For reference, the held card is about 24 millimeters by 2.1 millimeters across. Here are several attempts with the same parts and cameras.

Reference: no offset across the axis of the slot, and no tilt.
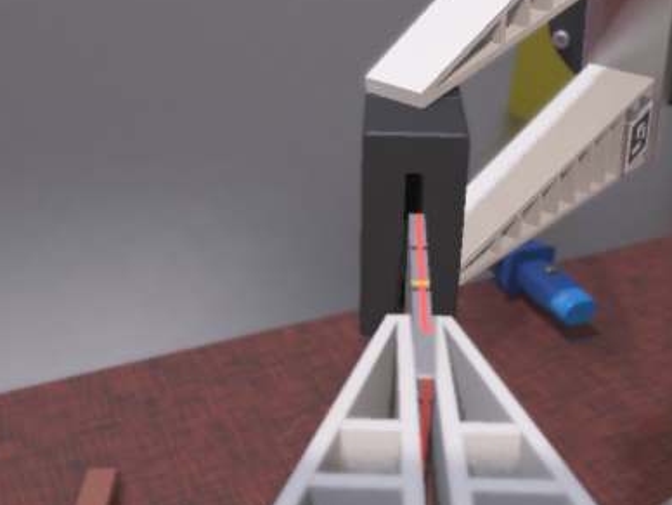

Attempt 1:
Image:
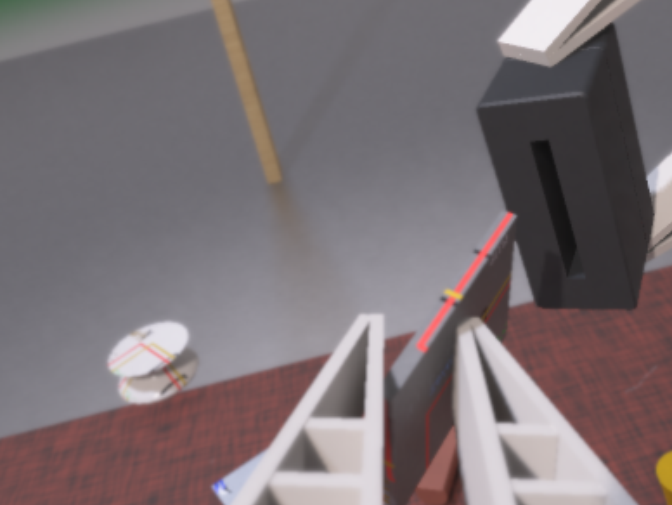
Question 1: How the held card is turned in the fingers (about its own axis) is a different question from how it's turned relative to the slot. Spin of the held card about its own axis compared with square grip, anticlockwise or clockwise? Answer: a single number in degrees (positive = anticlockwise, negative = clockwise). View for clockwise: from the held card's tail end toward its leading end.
+4

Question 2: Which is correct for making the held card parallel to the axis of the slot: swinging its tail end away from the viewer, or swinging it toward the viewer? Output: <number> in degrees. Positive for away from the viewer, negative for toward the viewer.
-5

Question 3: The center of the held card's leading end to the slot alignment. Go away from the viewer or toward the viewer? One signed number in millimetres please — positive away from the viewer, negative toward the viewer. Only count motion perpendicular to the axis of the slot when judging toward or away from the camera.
-4.2

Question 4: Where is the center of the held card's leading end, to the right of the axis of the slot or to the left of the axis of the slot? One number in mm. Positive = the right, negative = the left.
-3.9

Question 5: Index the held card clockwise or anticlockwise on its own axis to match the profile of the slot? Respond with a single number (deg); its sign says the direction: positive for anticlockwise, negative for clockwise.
+19
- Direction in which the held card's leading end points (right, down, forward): [0.53, -0.54, 0.65]
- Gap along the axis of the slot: 12.1 mm

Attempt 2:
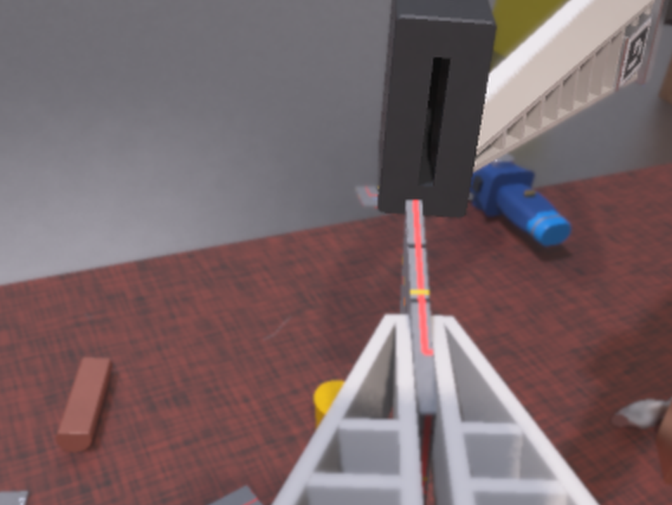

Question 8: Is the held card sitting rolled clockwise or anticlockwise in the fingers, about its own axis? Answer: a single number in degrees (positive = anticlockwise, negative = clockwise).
0

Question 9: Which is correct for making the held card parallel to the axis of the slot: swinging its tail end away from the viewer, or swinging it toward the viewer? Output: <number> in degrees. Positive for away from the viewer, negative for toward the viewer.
-7

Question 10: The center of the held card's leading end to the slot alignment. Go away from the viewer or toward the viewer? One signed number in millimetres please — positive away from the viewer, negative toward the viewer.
-6.4

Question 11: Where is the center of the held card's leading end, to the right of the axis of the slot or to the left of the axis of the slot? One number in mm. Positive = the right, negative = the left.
-5.2

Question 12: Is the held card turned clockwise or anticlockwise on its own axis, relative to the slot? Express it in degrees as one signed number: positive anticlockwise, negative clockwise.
+3
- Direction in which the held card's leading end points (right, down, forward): [0.00, -0.62, 0.78]
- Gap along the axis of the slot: 27.8 mm

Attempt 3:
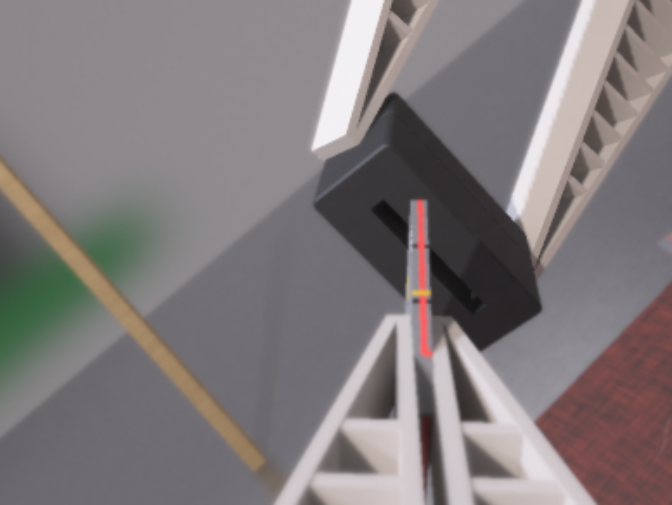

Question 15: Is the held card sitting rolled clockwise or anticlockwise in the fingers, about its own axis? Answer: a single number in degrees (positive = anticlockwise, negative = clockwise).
0

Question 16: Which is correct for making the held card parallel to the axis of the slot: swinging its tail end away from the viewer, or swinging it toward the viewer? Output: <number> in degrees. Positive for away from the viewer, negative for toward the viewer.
-16

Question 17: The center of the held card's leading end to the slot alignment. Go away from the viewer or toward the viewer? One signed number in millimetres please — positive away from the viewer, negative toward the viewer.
+5.0

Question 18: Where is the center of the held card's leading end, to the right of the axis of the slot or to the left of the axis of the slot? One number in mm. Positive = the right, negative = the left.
-2.2

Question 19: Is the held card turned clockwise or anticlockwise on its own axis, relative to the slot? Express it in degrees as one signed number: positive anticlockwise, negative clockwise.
-43
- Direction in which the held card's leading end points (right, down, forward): [0.03, -0.63, 0.77]
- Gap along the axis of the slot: 9.3 mm

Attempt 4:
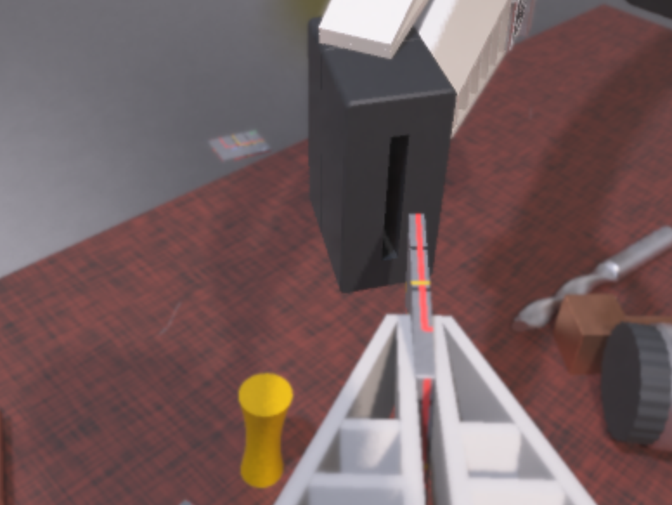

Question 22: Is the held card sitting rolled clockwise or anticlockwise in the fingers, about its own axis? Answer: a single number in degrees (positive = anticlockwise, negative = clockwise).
0

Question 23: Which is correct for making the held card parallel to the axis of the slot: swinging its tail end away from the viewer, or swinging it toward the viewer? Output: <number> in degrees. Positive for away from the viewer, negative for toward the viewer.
+18

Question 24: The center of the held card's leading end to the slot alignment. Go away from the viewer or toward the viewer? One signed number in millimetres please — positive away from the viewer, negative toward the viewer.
-6.0

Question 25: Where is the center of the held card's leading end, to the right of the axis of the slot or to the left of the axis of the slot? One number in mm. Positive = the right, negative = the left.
-2.4

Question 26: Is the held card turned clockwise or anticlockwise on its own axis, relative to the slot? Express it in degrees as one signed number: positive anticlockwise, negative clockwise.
0
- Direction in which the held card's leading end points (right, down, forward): [0.02, -0.44, 0.90]
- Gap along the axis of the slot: 11.0 mm

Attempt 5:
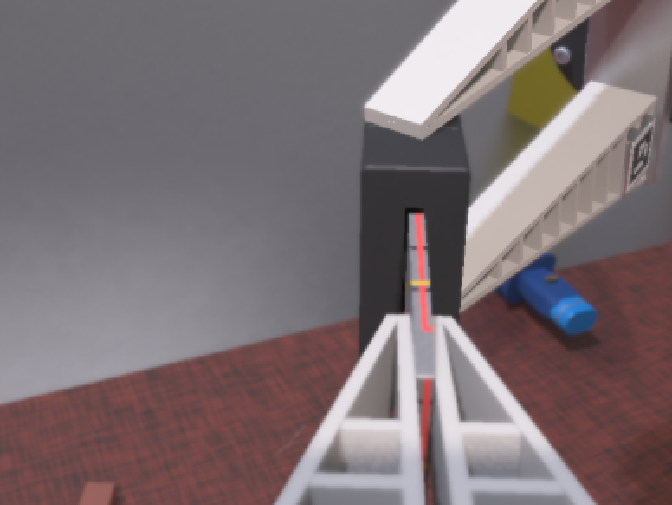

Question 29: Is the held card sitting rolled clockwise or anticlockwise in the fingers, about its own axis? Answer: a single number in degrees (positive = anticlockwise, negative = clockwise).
0

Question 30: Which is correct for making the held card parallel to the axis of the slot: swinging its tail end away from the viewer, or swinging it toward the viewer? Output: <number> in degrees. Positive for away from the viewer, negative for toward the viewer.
0

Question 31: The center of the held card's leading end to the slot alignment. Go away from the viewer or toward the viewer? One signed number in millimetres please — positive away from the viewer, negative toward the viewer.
+3.5

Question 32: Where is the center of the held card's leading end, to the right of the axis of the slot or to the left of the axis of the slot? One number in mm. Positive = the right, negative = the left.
+0.3

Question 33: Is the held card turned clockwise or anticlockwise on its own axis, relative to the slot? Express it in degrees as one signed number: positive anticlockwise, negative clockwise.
0
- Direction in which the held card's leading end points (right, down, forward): [0.02, -0.44, 0.90]
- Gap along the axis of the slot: 7.1 mm

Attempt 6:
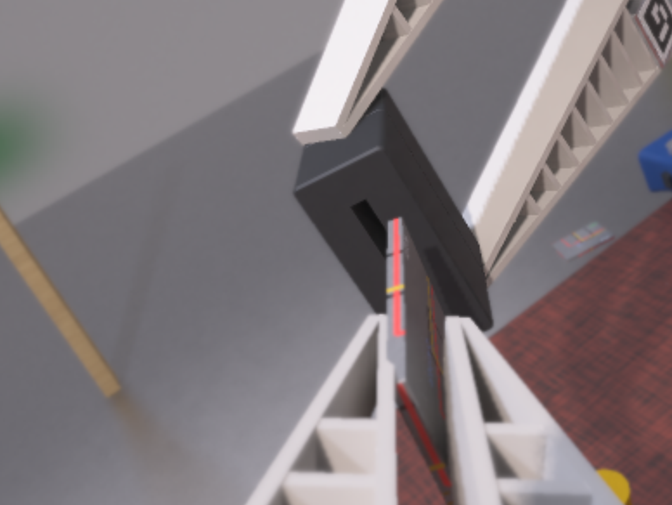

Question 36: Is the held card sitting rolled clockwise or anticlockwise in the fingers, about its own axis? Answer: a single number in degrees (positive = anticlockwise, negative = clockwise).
+22

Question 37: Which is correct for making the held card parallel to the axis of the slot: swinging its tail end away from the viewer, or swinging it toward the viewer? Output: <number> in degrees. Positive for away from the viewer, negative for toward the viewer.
0

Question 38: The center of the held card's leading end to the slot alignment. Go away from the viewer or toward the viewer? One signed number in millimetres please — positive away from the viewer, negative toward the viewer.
+2.2

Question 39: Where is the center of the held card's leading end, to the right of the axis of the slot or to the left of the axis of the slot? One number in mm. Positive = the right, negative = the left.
+3.9

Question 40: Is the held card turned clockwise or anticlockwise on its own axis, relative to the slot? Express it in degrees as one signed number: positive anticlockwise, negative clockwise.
-8
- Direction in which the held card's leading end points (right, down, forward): [0.02, -0.44, 0.90]
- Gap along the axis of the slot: 9.2 mm

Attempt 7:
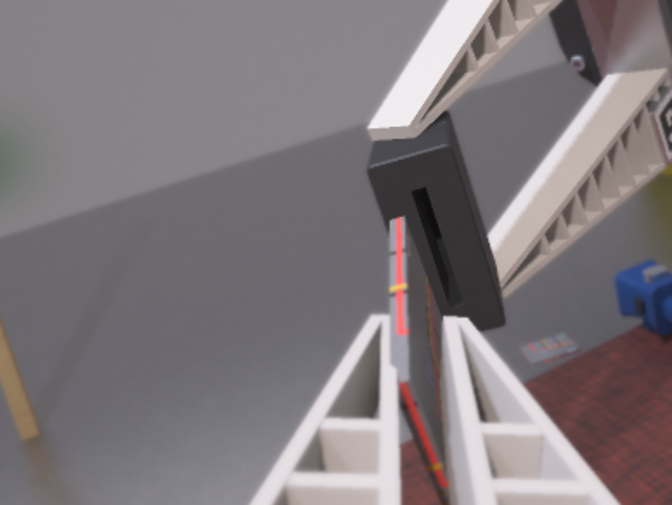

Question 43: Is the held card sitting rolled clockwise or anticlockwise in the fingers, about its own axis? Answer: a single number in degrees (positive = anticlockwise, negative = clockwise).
+20

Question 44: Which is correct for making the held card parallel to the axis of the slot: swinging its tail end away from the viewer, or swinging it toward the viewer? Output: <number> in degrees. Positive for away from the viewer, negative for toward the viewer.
-8

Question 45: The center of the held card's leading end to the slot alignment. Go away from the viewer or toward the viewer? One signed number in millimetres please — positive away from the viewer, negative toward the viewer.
+8.3

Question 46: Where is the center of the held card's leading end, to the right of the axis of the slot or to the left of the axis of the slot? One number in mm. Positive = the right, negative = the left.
-2.5

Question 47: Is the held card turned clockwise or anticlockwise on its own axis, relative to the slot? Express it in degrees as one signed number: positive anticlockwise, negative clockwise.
0
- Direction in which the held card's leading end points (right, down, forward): [0.02, -0.44, 0.90]
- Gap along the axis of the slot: 30.1 mm
